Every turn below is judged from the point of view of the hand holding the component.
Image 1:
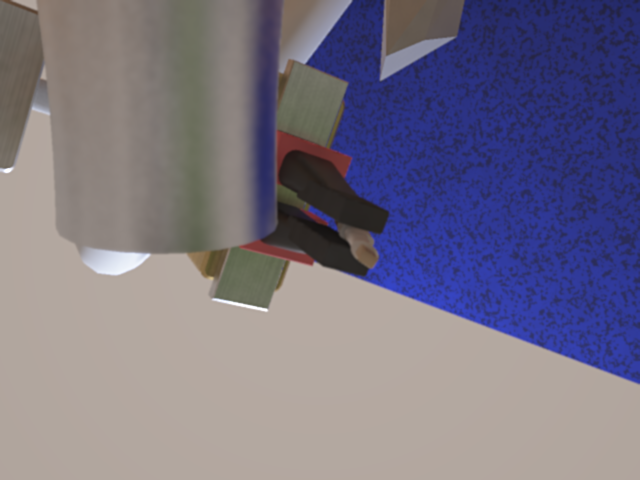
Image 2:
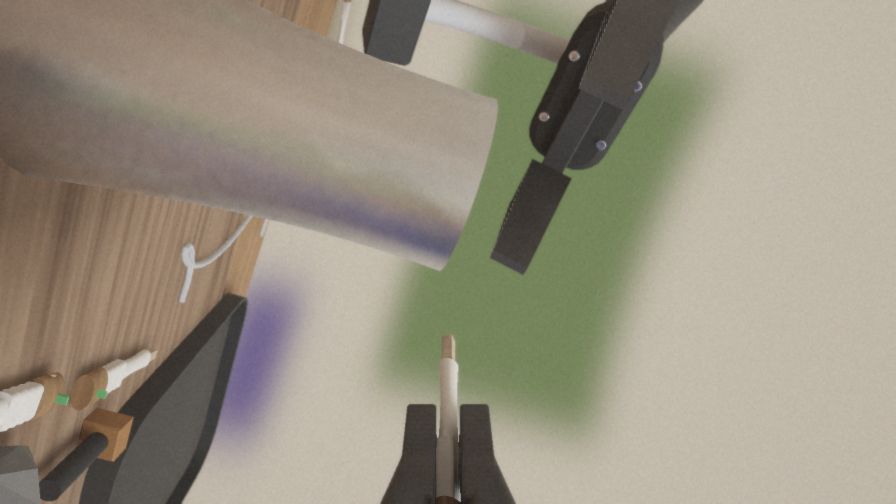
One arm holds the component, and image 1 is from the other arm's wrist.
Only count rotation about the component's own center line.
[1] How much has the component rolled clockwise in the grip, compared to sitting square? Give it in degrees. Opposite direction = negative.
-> -14

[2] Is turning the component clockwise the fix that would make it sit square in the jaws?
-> Yes
